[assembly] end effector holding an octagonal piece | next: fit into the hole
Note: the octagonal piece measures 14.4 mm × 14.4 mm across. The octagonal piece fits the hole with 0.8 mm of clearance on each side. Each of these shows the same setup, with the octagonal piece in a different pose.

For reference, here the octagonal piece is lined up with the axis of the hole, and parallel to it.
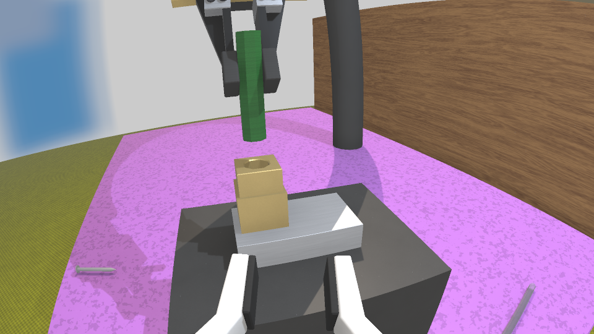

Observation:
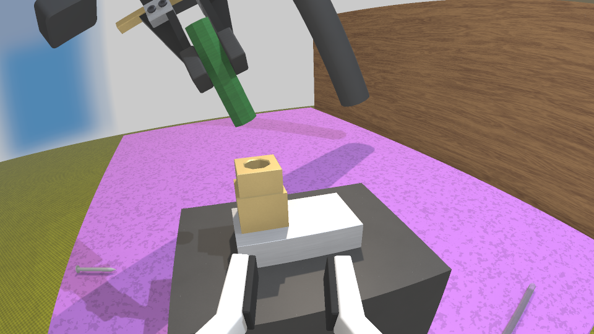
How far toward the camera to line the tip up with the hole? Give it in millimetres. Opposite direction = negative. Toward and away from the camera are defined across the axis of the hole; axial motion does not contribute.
-2.1
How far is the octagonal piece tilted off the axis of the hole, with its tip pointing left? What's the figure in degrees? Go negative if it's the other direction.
-22
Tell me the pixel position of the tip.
(245, 120)
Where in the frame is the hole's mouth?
(256, 163)

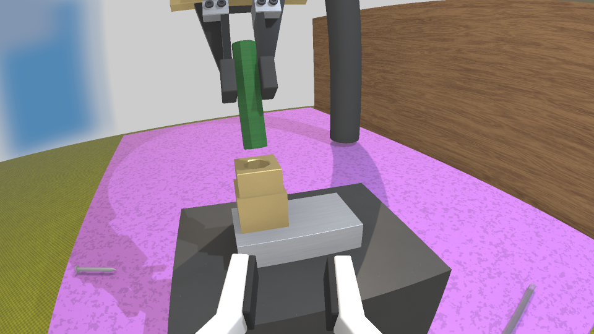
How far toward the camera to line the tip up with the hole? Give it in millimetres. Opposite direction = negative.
-3.8
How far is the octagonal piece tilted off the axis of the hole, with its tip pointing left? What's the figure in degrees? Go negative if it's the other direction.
-3
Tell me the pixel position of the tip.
(255, 147)
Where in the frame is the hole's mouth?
(256, 163)

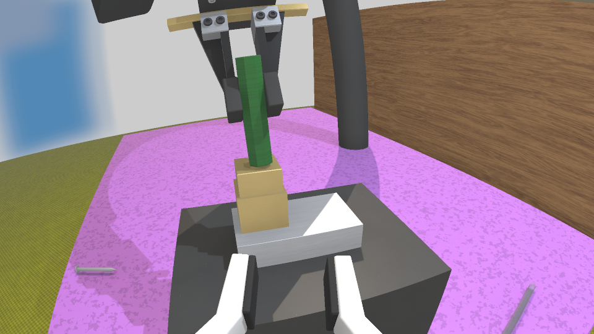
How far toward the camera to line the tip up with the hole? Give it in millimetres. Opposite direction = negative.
-4.3
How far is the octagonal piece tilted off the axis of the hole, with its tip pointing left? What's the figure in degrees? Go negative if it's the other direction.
-3
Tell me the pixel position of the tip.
(260, 162)
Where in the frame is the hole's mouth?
(256, 163)

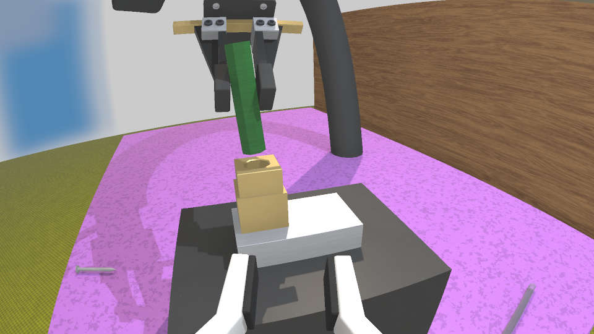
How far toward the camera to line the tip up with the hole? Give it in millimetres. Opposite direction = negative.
-4.4
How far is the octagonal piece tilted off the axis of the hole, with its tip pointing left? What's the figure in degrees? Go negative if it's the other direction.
-5
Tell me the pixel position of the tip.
(253, 150)
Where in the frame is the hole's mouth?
(256, 163)

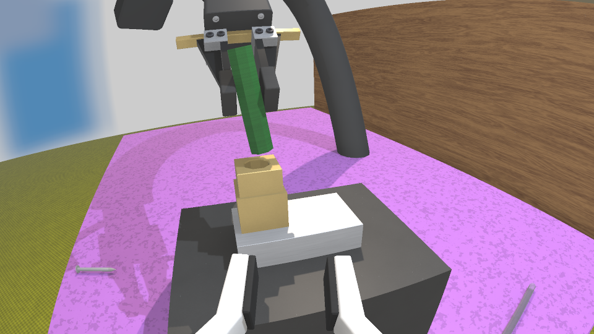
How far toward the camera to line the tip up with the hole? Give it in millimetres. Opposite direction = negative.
1.7
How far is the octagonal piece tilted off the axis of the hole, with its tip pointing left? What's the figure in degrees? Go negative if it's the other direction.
-8
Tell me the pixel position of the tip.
(261, 149)
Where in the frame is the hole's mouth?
(256, 163)

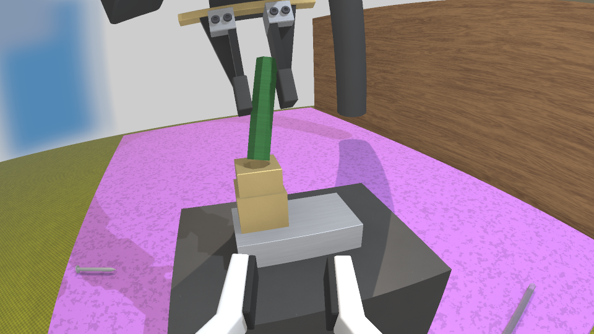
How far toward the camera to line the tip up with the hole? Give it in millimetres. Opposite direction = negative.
-1.4
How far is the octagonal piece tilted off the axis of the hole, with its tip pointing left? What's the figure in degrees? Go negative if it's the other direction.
9
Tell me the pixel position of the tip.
(258, 159)
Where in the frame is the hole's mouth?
(256, 163)

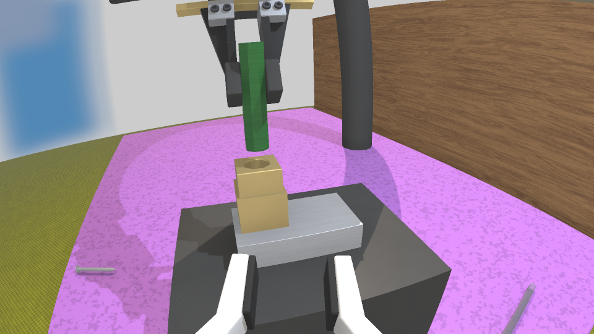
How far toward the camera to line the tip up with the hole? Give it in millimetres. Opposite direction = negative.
1.0
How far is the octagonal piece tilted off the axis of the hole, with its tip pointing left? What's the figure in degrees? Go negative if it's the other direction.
0
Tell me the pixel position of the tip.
(257, 148)
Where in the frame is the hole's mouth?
(256, 163)
